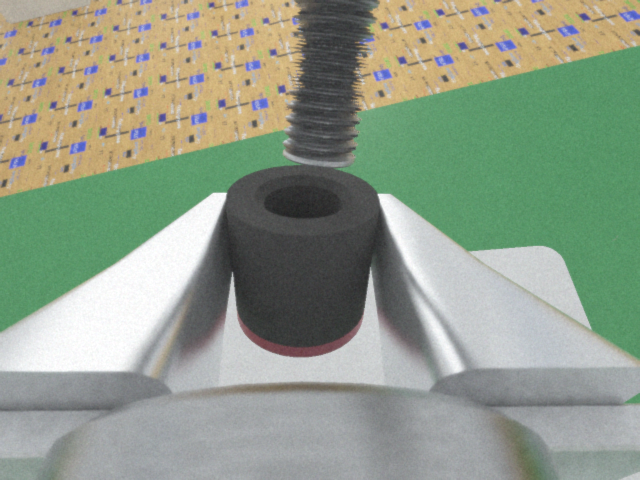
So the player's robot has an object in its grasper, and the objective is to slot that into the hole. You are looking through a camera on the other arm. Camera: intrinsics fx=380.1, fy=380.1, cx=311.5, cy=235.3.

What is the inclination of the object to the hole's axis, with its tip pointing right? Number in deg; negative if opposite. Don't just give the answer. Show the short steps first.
Tip at (318,159)
20 mm back along its center line: (330,56)
If it were straight, that would be at (322,56)
The difference has a component of 8.1 px right
At about 5.29 px/mm, that's 8.1 / 5.29 = 1.5 mm
Its back end leans asin(1.5 / 20) = 4° that way, so its tip points left
=> -4
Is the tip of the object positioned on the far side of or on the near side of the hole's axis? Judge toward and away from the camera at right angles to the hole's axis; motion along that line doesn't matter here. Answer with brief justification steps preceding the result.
Tip at (318,159), hole at (303,194)
Gap along the axis ≈ 7.5 mm
Pushed straight in, it lands at (316,190)
Its miss has a component of 4.2 px to the far side
Scale that way ≈ 2.0 px/mm
Offset = 4.2 / 2.0 = 2.1 mm
=> Far side
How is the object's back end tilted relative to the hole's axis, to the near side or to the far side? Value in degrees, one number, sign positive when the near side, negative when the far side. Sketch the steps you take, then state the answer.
Tip at (318,159)
20 mm back along its center line: (330,56)
If it were straight, that would be at (322,56)
The difference has a component of 2.3 px to the far side
At about 0.77 px/mm, that's 2.3 / 0.77 = 3.0 mm
Its back end leans asin(3.0 / 20) = 9° that way, so its tip points to the near side
=> -9
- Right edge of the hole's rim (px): (342,195)
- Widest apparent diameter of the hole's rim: 79 px
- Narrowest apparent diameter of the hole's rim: 35 px
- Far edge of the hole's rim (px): (304,178)
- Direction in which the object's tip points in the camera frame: [-0.11, 0.91, 0.41]
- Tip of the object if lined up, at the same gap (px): (303,162)
